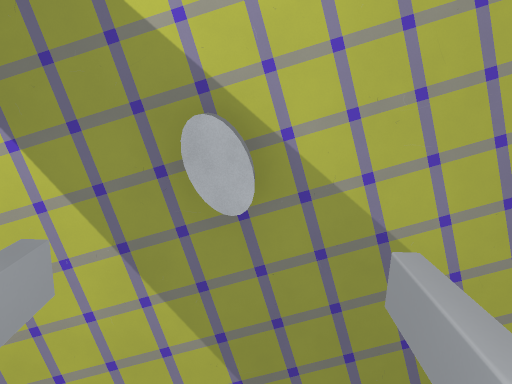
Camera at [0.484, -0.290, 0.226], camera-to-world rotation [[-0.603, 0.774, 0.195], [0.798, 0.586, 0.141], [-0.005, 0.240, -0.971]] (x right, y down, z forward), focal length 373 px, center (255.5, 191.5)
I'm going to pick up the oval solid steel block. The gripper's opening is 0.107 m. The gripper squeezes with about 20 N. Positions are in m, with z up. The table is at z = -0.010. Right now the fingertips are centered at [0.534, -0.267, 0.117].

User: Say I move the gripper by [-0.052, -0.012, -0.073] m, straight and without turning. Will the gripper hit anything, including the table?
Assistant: No.

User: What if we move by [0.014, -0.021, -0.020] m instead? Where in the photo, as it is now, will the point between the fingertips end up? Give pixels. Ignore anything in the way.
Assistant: [156, 245]

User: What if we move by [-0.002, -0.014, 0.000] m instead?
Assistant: [187, 244]

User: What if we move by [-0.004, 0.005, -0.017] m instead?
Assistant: [244, 252]

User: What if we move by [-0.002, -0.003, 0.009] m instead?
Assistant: [214, 278]
